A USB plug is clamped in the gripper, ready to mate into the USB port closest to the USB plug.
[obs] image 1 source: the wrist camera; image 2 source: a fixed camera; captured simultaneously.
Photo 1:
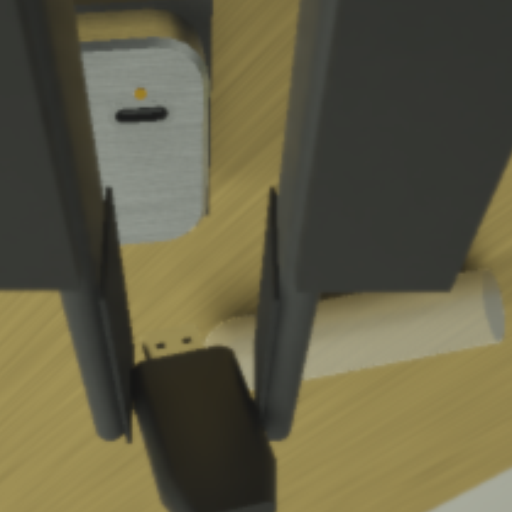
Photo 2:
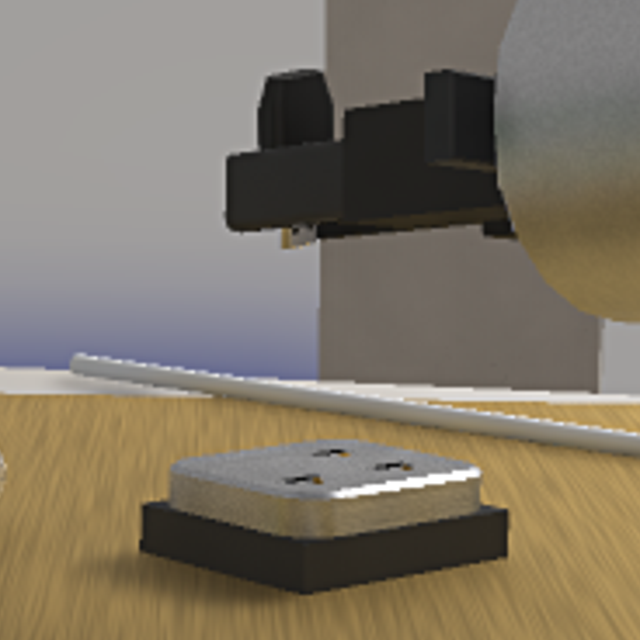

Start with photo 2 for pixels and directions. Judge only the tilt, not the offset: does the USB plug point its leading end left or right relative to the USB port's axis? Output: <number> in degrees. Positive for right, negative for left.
2

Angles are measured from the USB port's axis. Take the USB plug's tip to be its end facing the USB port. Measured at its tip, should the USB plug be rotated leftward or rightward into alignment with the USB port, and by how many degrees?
Leftward, 2°

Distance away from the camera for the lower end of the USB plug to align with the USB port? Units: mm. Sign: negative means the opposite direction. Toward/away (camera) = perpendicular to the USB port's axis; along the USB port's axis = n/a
-1.8

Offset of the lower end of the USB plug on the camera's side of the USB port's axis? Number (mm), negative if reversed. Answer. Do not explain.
-1.8

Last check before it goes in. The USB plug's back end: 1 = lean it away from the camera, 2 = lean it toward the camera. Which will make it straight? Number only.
1

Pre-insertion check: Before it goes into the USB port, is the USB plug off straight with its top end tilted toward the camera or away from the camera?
Its top end is tilted 9° toward the camera.

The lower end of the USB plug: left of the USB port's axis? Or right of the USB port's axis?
left

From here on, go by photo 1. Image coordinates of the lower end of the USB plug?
[168, 332]

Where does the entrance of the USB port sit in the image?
[141, 114]

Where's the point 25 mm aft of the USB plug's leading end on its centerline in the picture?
[216, 474]

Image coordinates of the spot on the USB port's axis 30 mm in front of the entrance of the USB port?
[159, 250]

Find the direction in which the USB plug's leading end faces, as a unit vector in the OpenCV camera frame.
[-0.26, -0.76, 0.60]

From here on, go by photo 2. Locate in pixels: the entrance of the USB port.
[301, 479]

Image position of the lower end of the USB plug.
[298, 245]

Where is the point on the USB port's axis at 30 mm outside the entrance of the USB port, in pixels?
[305, 319]

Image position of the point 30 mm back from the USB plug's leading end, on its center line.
[294, 85]

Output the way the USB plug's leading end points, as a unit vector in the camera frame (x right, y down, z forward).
[0.03, 0.95, 0.30]

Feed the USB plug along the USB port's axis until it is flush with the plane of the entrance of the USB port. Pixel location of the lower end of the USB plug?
[293, 477]

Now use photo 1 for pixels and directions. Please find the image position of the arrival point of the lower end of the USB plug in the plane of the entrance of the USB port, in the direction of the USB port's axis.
[141, 126]

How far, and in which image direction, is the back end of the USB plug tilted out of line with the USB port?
8° to the right
